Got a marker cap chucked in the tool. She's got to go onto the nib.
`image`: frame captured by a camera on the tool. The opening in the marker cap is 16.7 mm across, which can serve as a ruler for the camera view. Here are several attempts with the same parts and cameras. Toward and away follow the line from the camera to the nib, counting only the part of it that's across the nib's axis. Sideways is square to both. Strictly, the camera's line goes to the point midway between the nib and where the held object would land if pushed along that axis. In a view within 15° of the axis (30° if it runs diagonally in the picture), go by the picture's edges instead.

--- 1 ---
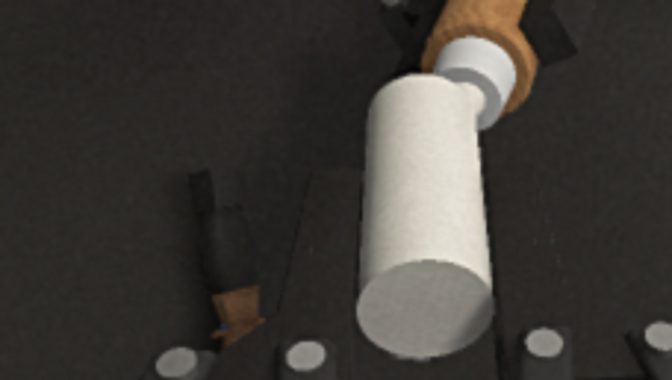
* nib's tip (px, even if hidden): [456, 120]
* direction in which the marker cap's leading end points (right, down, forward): [-0.11, -0.55, 0.83]
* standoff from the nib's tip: 2.9 mm

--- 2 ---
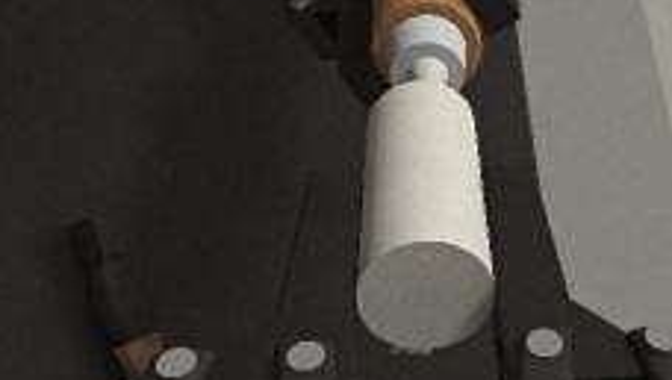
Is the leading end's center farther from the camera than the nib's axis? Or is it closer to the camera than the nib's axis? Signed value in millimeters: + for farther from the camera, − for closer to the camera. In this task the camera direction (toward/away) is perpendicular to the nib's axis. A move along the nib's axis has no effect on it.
1.3
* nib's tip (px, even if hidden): [428, 92]
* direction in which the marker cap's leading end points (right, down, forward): [-0.12, -0.47, 0.88]
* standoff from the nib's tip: 9.6 mm

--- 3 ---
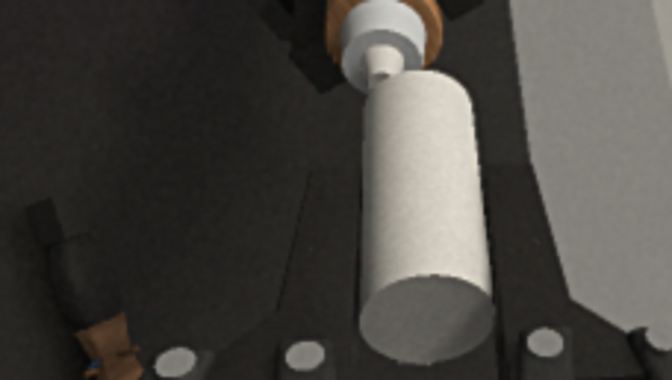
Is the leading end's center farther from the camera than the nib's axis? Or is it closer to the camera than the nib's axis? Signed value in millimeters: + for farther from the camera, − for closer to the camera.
4.7
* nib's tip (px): [381, 83]
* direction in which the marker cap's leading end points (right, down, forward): [-0.13, -0.61, 0.78]
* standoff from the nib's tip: 1.8 mm

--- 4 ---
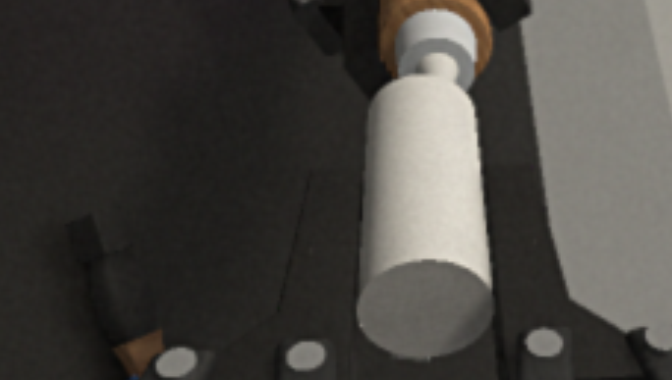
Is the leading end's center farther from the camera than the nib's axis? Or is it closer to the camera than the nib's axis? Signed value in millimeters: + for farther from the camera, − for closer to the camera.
2.6
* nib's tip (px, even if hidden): [437, 89]
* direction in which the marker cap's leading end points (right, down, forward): [-0.11, -0.55, 0.83]
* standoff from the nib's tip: 5.5 mm

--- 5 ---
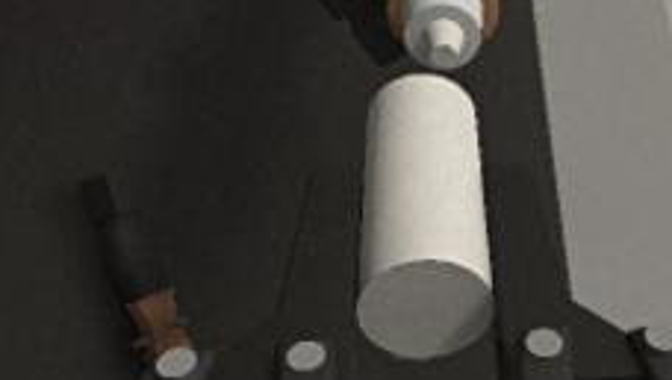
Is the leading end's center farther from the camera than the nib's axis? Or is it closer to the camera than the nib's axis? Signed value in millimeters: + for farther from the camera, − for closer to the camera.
6.6
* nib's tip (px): [443, 55]
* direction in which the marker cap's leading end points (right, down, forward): [-0.11, -0.55, 0.83]
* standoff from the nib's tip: 10.6 mm

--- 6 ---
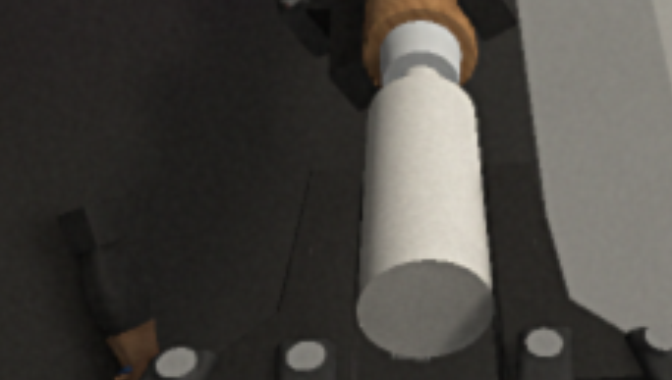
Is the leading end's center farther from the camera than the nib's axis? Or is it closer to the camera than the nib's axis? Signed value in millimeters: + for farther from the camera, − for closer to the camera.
0.0
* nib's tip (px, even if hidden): [421, 103]
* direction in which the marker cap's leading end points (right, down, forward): [-0.11, -0.55, 0.83]
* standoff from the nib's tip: 4.7 mm

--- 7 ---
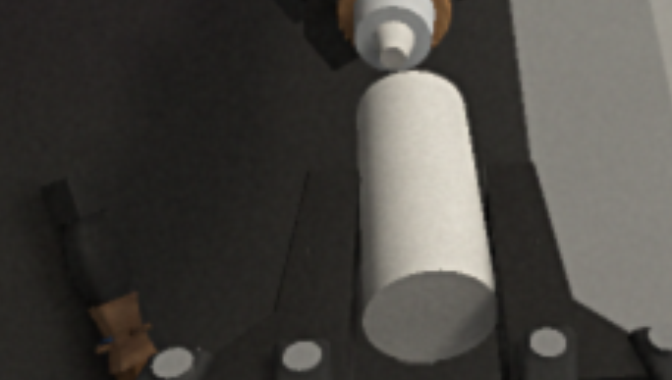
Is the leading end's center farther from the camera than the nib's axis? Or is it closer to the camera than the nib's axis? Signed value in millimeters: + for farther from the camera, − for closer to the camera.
5.0
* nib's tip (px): [393, 58]
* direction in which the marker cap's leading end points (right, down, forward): [-0.16, -0.59, 0.79]
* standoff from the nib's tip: 10.8 mm

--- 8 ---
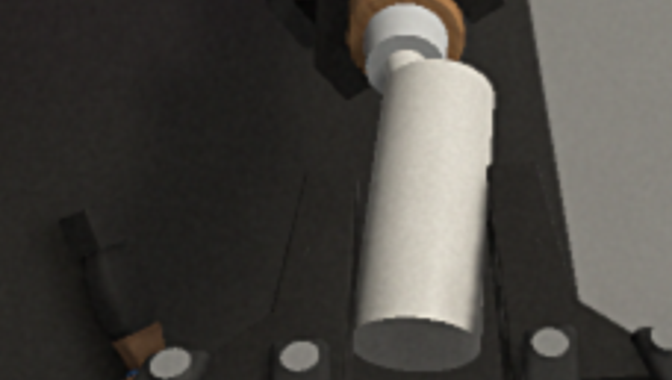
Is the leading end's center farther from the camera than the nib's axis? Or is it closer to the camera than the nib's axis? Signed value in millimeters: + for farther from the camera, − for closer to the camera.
-1.0
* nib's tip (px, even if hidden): [405, 88]
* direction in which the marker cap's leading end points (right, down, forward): [0.01, -0.78, 0.62]
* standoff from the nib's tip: 3.2 mm
